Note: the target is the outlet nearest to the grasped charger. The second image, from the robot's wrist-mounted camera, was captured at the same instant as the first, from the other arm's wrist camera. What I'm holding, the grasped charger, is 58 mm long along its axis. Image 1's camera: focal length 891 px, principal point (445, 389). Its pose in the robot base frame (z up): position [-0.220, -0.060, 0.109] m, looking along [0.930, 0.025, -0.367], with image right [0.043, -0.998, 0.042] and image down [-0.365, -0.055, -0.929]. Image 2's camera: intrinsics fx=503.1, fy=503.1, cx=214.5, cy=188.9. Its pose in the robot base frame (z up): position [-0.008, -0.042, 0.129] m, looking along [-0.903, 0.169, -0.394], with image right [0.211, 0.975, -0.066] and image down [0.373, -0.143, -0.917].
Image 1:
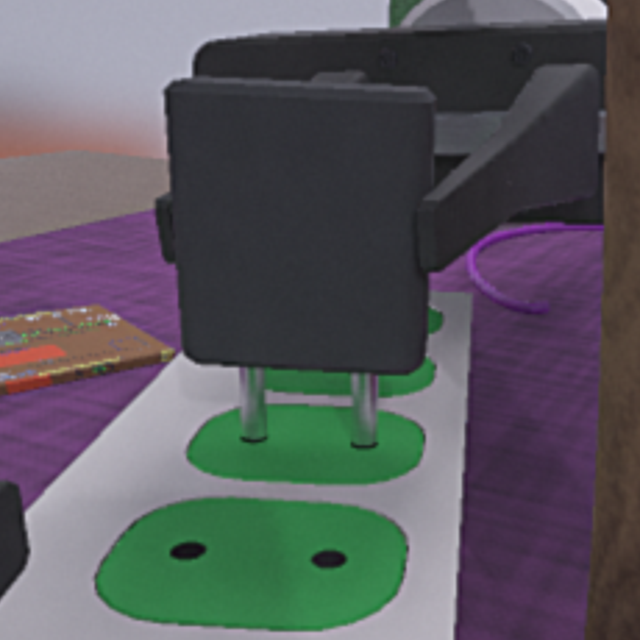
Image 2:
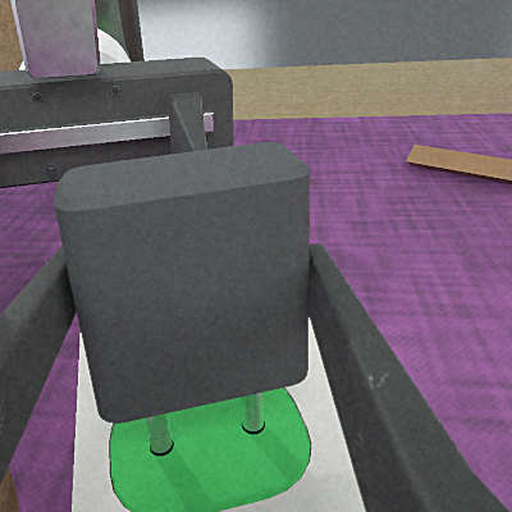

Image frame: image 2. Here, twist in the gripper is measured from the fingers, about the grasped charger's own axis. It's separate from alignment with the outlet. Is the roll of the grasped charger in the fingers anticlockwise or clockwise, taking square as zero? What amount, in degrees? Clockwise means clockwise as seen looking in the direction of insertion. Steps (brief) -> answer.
Across its tip, its midline runs from (151, 447) to (262, 422)
Square in the fingers, that would run from (151, 437) to (265, 432)
So it's rolled about 12° anticlockwise
Final answer: 12° anticlockwise
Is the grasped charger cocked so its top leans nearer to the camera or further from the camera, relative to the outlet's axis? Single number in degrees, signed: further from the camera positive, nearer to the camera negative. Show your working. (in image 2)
If it were straight, the grasped charger would be seen about 41° from end-on
It's seen about 41° from end-on
Its top leans 41 - 41 = 0°
Final answer: 0
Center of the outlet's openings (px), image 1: (309, 440)
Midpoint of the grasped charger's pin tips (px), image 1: (309, 439)
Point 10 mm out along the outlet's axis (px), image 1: (308, 386)
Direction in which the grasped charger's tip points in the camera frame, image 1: [-0.04, 0.93, 0.37]
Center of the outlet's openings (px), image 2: (208, 435)
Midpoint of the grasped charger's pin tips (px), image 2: (208, 434)
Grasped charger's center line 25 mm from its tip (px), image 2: (198, 335)
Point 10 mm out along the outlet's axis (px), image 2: (204, 397)
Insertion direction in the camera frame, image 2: [0.07, 0.92, 0.39]
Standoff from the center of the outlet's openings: 0.2 mm
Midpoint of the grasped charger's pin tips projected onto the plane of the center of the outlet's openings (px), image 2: (208, 435)
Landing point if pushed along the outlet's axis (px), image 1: (309, 440)
